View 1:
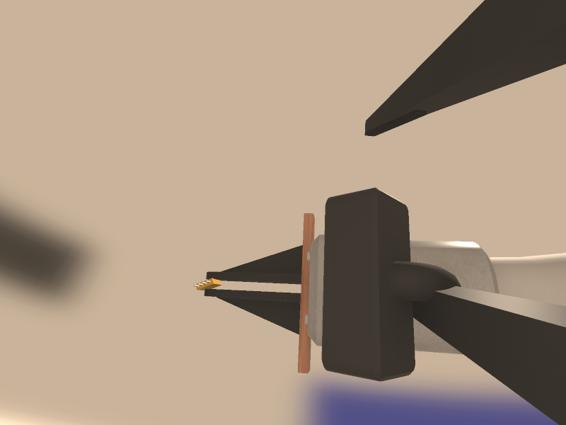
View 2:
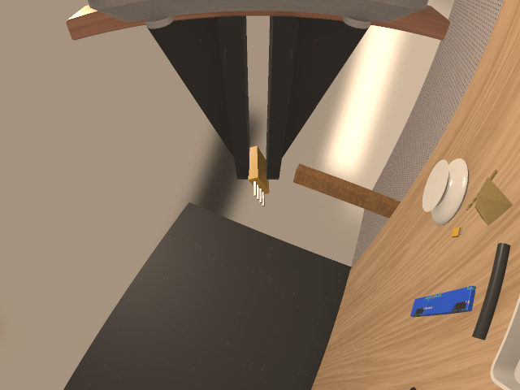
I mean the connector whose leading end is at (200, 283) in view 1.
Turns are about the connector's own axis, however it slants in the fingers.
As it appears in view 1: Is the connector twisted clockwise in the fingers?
no
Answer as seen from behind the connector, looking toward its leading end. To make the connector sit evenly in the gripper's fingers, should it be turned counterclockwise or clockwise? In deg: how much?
22° counterclockwise
